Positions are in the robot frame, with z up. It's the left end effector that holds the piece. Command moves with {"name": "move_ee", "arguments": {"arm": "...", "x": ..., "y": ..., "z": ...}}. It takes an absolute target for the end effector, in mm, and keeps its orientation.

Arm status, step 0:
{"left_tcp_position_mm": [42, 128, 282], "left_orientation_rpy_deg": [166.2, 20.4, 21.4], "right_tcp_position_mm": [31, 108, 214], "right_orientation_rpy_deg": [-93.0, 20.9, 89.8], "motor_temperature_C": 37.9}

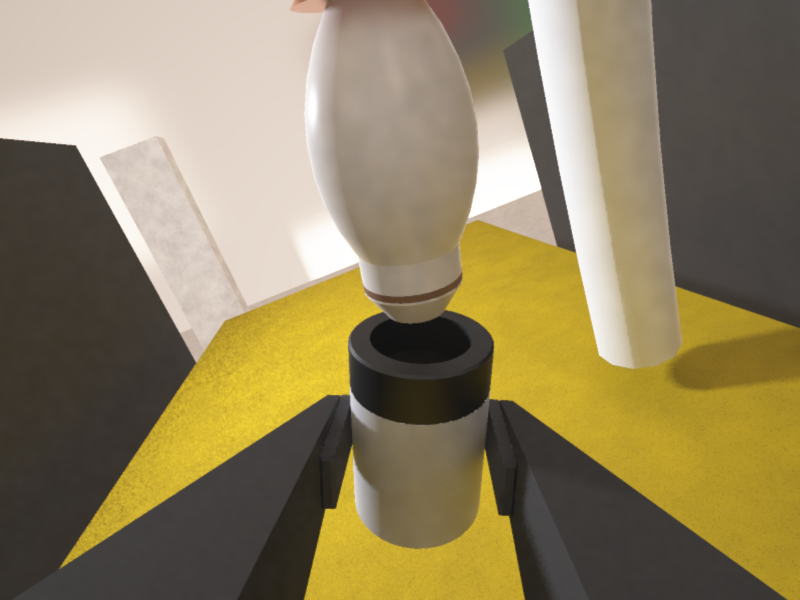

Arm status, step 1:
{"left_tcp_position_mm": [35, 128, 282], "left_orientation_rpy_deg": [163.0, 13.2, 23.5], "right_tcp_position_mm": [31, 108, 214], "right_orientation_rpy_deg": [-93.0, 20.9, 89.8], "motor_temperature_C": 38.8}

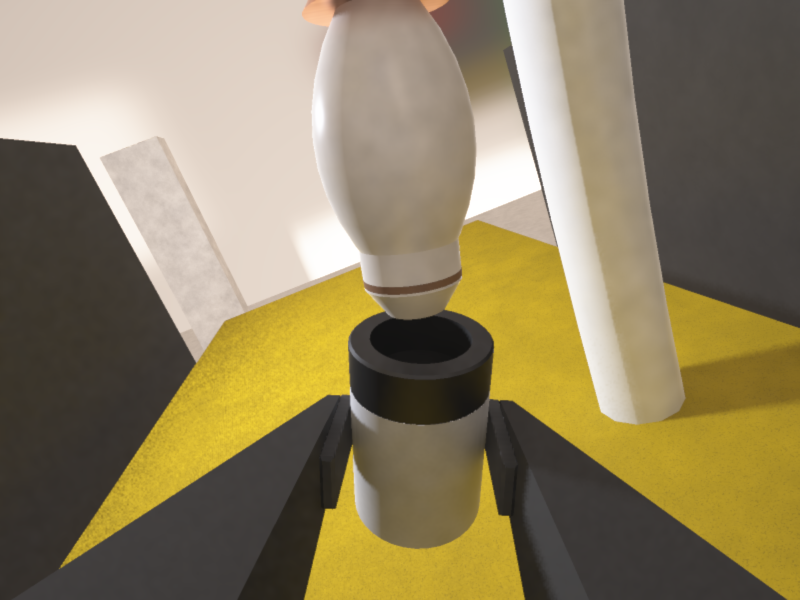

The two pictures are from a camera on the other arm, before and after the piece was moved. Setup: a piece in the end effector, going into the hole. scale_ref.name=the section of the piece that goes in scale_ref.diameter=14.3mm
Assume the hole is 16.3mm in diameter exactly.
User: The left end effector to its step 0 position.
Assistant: {"name": "move_ee", "arguments": {"arm": "left", "x": 42, "y": 128, "z": 282}}
